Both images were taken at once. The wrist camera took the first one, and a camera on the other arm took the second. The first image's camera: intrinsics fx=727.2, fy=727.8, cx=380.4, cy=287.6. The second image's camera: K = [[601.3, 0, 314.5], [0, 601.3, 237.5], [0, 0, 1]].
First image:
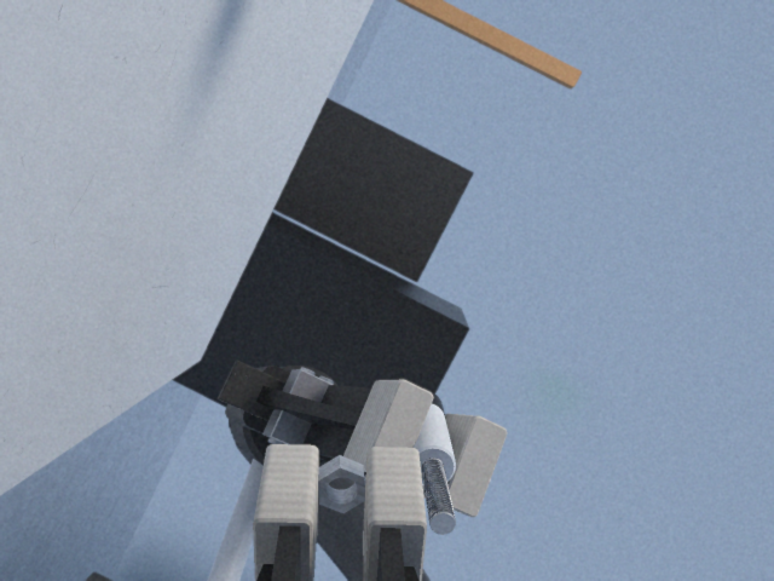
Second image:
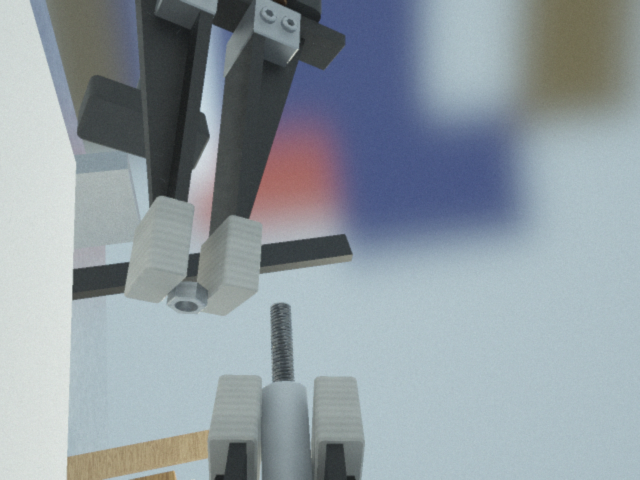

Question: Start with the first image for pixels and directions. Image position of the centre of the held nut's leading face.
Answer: (341, 476)
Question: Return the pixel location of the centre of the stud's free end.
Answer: (442, 524)
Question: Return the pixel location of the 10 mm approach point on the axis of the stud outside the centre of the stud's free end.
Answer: (448, 553)
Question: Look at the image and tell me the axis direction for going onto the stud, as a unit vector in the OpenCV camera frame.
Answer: [-0.03, -0.29, 0.96]
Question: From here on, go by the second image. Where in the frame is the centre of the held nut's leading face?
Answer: (186, 306)
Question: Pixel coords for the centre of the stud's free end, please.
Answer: (280, 306)
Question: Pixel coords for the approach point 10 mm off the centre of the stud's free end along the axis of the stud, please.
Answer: (279, 275)
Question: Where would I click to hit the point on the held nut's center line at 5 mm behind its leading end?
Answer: (188, 290)
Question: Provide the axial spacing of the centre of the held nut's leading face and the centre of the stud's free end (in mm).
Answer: 1.5
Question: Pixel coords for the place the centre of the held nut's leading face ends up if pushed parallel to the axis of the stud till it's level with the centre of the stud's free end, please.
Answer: (186, 311)
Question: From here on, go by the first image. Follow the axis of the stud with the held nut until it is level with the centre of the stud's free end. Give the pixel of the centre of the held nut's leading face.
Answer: (341, 473)
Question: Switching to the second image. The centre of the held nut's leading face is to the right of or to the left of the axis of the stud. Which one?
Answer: left
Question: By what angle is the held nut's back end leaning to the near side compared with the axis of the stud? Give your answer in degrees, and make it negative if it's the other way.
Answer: 1
